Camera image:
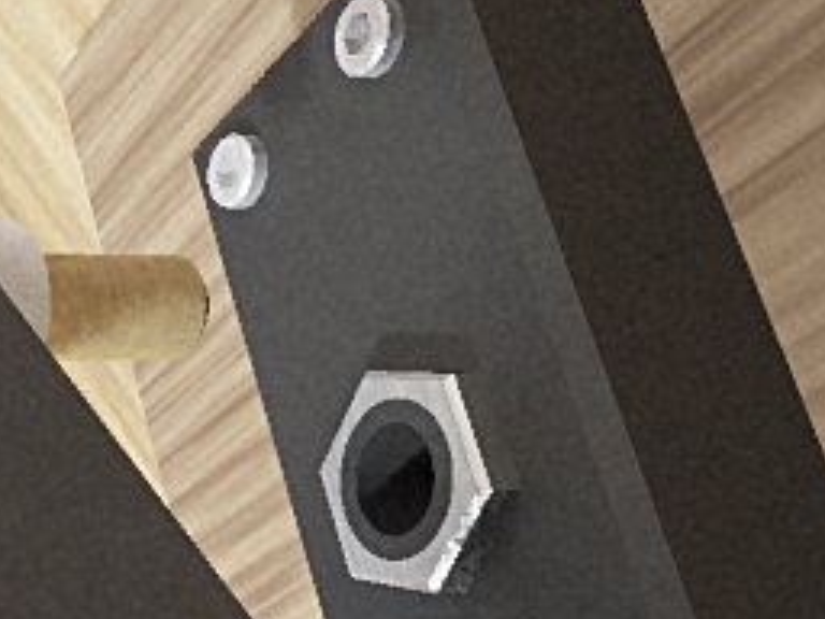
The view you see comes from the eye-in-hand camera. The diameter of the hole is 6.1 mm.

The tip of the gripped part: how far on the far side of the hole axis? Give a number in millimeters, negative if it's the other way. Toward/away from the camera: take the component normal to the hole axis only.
5.5
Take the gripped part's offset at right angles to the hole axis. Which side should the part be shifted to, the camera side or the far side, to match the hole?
The camera side, 5.5 mm.
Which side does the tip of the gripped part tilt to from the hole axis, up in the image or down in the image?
up
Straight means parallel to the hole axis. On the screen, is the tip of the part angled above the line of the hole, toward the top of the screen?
Yes
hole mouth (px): (394, 479)
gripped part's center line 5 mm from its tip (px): (107, 307)
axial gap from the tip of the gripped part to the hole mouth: 9.8 mm
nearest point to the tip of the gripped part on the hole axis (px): (241, 479)
